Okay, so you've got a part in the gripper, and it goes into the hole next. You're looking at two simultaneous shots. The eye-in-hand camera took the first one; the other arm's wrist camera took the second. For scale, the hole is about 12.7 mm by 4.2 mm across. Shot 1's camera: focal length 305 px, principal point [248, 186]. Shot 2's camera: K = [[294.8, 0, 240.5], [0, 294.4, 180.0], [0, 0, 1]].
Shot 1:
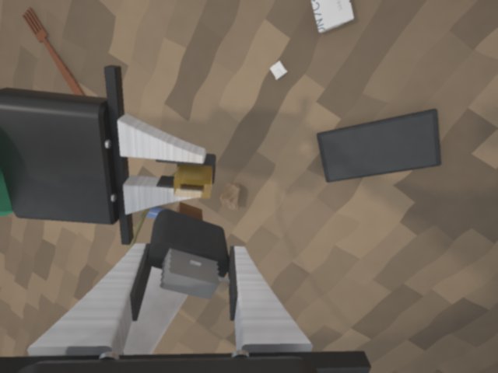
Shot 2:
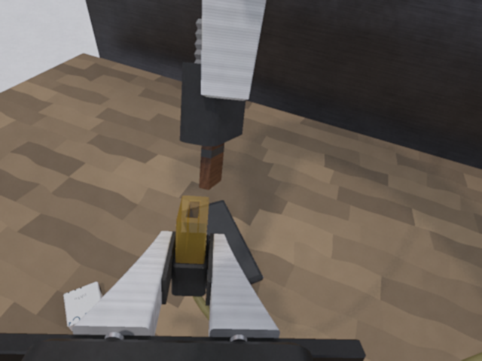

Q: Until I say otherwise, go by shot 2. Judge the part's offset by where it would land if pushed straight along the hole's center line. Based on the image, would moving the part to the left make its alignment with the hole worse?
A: No
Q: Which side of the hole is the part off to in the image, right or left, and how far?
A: Right, 6.0 mm
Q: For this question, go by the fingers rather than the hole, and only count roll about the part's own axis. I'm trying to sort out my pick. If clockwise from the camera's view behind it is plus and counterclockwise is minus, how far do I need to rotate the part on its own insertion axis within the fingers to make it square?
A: -22°
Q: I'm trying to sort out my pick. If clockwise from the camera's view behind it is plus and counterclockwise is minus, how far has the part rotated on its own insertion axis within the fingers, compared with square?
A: 22°
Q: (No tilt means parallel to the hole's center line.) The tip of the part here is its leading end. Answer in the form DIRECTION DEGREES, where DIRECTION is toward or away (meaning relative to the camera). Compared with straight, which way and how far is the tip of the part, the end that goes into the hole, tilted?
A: toward 7
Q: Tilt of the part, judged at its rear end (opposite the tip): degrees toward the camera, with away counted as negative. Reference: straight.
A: -7°
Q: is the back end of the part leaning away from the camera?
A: yes
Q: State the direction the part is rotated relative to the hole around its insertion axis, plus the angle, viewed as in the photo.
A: clockwise, 22°
